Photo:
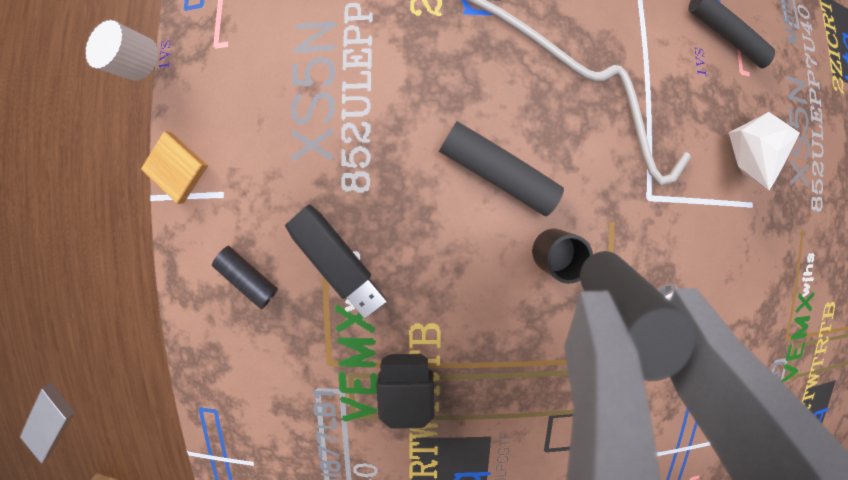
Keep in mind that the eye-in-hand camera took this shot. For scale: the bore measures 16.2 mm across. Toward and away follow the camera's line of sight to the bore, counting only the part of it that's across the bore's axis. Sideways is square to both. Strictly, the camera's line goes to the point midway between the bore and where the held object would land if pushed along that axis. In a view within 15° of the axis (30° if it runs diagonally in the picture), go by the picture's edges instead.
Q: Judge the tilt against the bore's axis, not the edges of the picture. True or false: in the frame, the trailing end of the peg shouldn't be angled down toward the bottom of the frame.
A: True
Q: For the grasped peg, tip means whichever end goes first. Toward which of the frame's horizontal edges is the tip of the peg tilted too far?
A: Toward the top edge
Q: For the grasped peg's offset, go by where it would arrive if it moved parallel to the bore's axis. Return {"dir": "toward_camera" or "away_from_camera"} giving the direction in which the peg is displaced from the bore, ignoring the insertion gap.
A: {"dir": "toward_camera"}
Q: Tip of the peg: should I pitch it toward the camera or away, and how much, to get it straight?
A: Toward, 9°
